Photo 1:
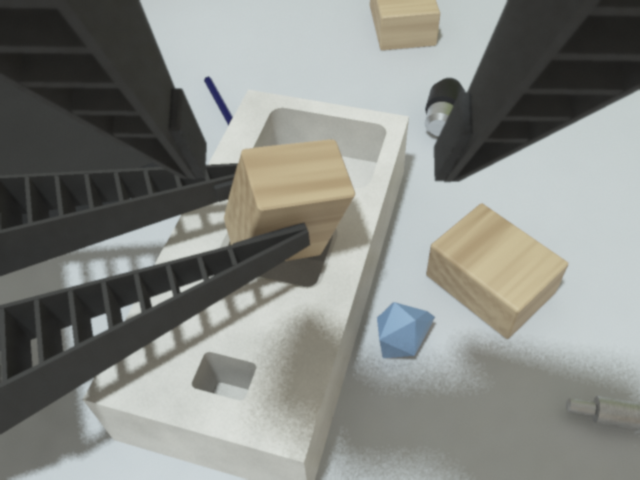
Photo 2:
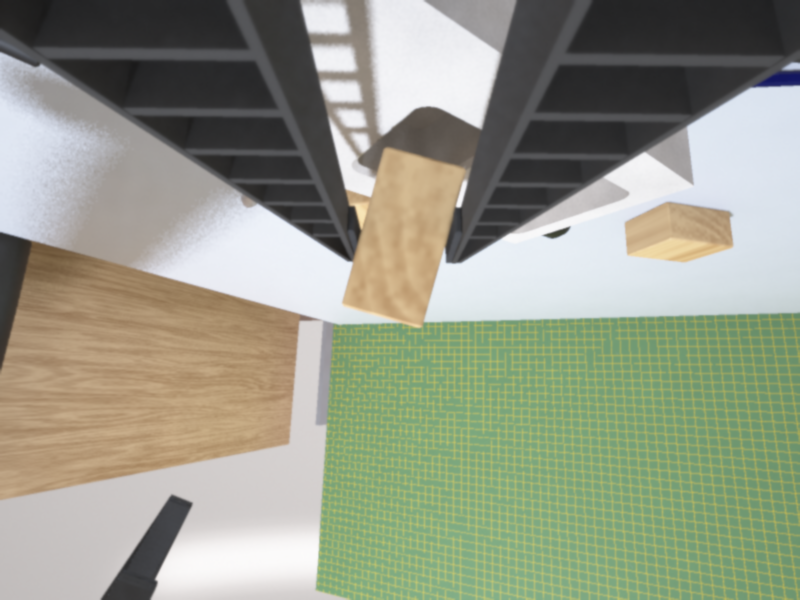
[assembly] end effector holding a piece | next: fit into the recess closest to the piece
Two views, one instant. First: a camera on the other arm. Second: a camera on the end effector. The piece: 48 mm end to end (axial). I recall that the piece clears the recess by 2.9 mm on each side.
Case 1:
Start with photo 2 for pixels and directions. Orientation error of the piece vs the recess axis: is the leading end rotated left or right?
Right
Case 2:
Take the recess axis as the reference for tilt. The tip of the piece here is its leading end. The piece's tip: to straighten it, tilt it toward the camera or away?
Away, by 12.8°.
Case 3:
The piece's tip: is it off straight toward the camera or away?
Toward, by 12.8°.
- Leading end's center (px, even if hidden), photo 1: (272,235)
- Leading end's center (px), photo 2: (424,173)
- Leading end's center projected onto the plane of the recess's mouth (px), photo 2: (424,155)
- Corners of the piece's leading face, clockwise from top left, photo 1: (224,217), (303,205), (320,254), (238,268)
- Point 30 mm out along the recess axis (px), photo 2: (420,243)
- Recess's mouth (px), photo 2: (422,157)
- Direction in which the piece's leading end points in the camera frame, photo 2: [0.27, -0.96, -0.03]
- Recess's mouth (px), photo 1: (277,245)
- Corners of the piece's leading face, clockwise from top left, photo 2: (386,146), (464,167), (453,195), (393,178)
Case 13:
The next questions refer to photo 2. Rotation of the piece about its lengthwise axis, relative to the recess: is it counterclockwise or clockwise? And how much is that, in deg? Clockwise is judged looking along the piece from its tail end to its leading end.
Counterclockwise, 35.0 deg
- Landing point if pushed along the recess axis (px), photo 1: (274,245)
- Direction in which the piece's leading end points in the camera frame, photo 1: [-0.25, 0.46, 0.85]
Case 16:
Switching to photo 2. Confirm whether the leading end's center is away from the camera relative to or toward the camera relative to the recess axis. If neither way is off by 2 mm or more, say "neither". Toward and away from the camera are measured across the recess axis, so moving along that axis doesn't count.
neither
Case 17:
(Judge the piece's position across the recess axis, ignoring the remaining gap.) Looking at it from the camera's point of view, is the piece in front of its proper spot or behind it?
front
